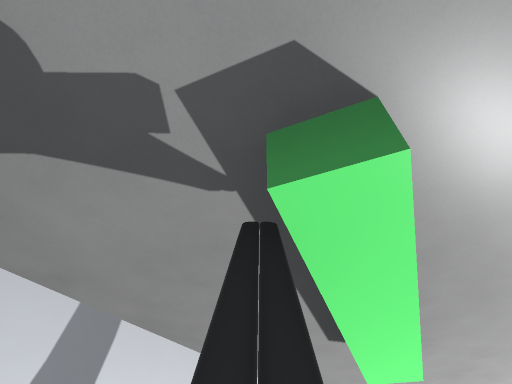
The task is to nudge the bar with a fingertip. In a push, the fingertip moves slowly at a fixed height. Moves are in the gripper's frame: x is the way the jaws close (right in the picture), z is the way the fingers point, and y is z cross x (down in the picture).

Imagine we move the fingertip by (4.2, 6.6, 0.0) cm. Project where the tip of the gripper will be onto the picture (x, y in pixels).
(340, 309)

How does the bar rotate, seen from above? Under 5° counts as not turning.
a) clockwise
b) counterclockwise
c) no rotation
c
